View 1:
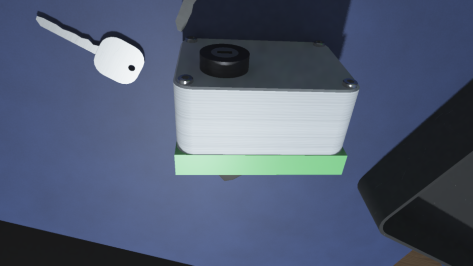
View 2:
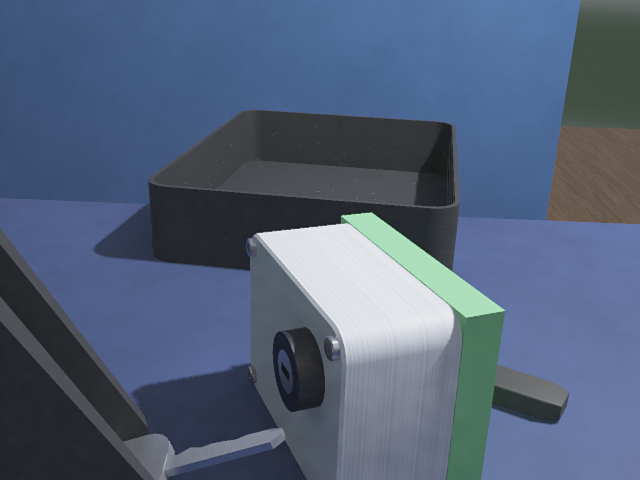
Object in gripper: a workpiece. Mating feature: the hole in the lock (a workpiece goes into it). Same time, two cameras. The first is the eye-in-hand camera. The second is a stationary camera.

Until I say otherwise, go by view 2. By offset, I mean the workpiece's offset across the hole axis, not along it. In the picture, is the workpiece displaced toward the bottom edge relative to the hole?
Yes

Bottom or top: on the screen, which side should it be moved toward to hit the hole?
top
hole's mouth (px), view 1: (224, 52)
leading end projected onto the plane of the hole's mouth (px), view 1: (180, 47)

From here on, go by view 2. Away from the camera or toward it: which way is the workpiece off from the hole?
toward
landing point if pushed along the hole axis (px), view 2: (310, 427)

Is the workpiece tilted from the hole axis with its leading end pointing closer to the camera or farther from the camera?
closer
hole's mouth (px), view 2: (285, 371)
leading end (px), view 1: (179, 30)
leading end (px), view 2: (283, 433)
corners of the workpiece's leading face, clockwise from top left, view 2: (282, 427), (285, 434), (285, 439), (281, 432)
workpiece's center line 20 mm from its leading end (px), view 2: (211, 453)
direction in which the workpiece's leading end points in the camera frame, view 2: [0.94, -0.30, -0.16]
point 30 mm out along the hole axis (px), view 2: (178, 391)
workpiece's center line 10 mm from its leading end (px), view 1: (188, 9)

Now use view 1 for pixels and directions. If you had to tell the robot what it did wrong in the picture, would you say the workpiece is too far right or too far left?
I'd say it's too far left.

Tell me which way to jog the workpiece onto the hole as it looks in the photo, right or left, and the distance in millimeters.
Right, 20 millimeters
